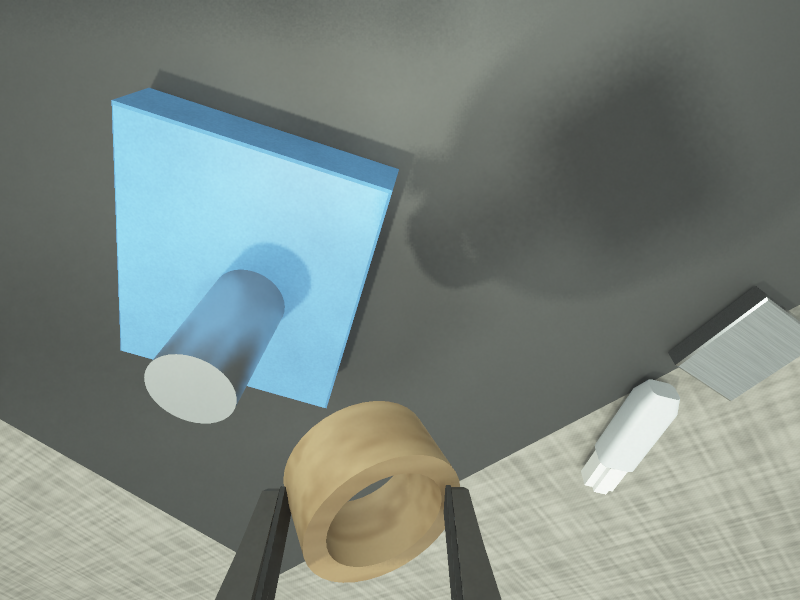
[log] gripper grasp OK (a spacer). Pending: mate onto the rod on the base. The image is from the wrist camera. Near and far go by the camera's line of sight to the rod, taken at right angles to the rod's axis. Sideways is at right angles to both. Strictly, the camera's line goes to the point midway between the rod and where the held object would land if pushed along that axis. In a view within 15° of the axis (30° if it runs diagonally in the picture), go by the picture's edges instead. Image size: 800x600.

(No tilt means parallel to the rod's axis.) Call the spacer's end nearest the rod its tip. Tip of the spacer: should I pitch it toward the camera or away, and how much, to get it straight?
Toward, 17°
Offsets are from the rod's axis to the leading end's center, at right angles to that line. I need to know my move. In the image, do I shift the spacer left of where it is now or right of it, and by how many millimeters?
Left of it, 39.9 mm
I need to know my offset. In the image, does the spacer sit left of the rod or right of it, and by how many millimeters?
Right of it, 39.9 mm
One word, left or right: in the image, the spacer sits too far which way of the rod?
right
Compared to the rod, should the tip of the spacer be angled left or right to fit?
Right.
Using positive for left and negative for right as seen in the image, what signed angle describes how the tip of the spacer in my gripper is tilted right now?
25°
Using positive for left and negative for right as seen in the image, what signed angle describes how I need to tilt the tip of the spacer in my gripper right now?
-25°
